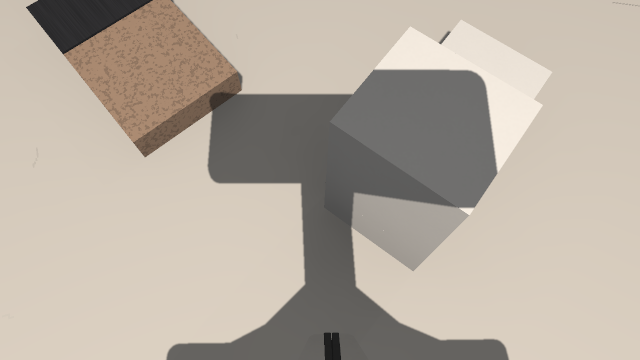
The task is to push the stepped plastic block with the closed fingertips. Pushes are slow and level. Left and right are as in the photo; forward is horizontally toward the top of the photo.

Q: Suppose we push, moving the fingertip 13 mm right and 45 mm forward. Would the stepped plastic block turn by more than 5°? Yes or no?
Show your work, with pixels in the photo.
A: The push goes from (331, 341) to (379, 154).
In the photo, it goes mostly up.
The center of mass is at (429, 145). Projected to the push's height, it's at (447, 111).
The push's line passes left of the center of mass.
Pushing up, left of the center of mass, turns it clockwise.
Answer: Yes

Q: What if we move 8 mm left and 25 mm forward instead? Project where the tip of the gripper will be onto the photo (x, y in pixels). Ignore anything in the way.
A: (296, 232)
